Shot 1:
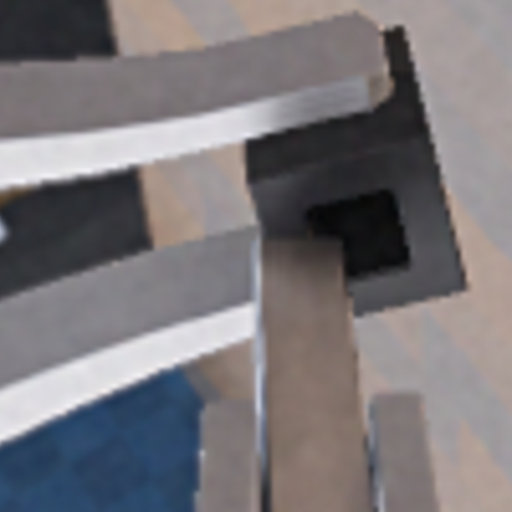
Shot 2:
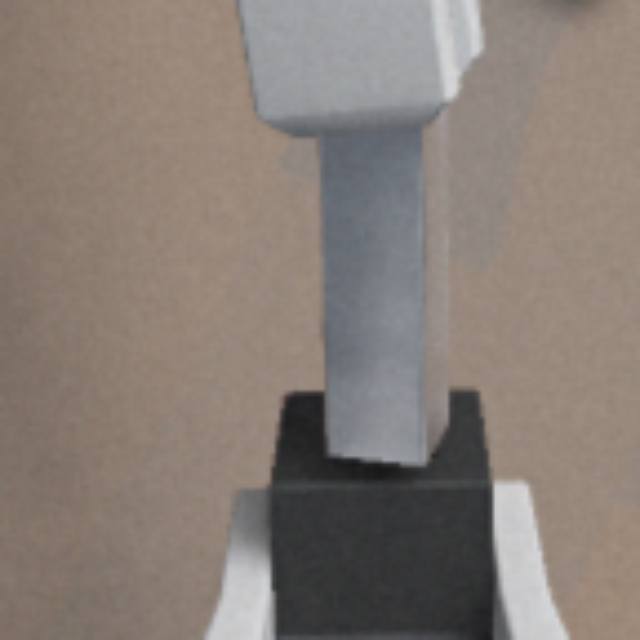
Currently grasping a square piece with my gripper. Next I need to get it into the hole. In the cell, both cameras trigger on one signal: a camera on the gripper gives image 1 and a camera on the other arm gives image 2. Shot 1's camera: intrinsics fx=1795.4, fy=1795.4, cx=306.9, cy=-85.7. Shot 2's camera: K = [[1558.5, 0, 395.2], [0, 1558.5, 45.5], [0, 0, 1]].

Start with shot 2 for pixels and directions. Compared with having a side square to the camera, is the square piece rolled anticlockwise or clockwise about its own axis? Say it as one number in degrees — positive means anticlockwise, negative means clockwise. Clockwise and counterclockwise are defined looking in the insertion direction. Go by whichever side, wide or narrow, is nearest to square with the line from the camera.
-16

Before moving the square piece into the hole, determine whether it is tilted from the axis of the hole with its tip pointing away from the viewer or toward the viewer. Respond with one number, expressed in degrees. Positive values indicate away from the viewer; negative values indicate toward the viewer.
0

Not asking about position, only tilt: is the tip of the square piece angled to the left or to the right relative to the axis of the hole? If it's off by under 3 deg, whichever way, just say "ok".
ok

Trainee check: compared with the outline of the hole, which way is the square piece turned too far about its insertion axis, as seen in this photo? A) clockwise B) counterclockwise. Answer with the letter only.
A

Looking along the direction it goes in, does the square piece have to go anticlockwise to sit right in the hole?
Yes

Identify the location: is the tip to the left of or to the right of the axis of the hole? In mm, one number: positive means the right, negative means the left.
1

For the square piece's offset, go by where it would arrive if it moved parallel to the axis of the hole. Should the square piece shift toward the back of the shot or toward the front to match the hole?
Toward the back
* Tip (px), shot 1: (297, 276)
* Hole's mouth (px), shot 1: (359, 238)
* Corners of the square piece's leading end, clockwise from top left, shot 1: (253, 238), (343, 238), (339, 313), (252, 313)
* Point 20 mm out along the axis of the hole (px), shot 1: (379, 370)
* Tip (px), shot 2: (388, 436)
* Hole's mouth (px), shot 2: (381, 433)
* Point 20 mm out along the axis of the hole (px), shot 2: (377, 201)
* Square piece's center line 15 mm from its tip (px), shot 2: (385, 254)
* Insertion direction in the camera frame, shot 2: [0.01, 0.98, 0.21]
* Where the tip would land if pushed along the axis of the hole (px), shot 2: (389, 468)
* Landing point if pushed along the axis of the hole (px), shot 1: (295, 259)

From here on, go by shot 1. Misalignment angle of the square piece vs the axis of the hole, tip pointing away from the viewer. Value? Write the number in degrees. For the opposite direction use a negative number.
0
